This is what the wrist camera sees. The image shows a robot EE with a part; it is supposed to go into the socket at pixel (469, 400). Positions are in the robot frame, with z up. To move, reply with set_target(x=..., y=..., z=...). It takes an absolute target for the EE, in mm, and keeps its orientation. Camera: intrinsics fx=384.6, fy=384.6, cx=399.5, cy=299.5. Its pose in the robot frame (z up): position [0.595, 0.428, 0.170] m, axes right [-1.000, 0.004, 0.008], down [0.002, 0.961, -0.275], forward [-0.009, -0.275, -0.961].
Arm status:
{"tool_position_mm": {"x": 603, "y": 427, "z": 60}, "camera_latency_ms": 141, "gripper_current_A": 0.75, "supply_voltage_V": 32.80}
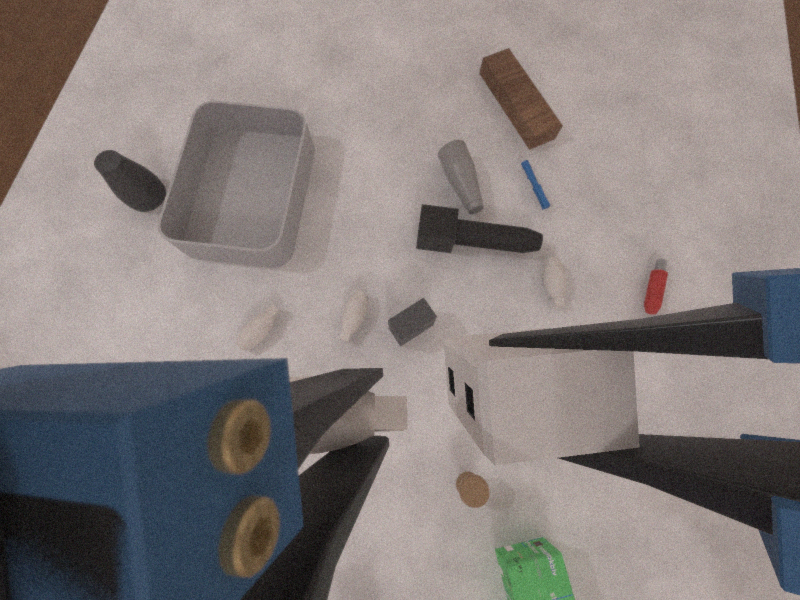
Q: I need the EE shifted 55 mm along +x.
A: set_target(x=658, y=427, z=60)
